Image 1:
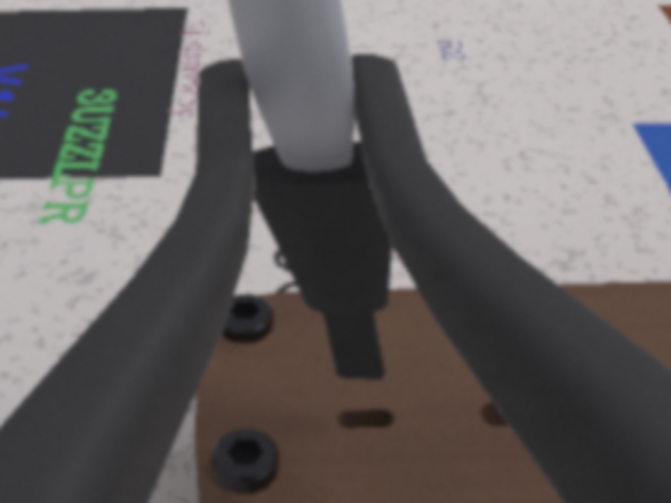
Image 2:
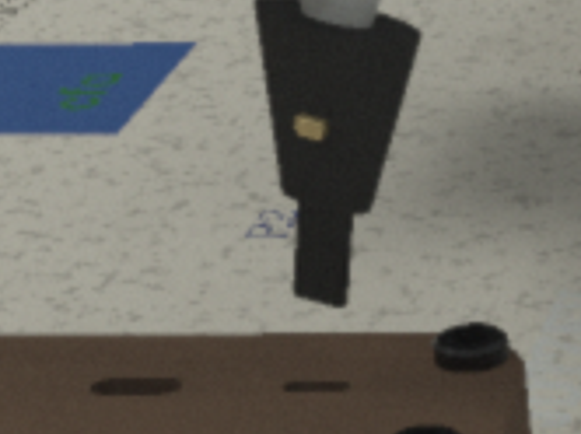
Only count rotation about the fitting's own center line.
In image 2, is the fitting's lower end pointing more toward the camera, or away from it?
Away

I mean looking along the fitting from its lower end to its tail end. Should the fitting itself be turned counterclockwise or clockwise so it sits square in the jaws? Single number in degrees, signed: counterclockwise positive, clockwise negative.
-18
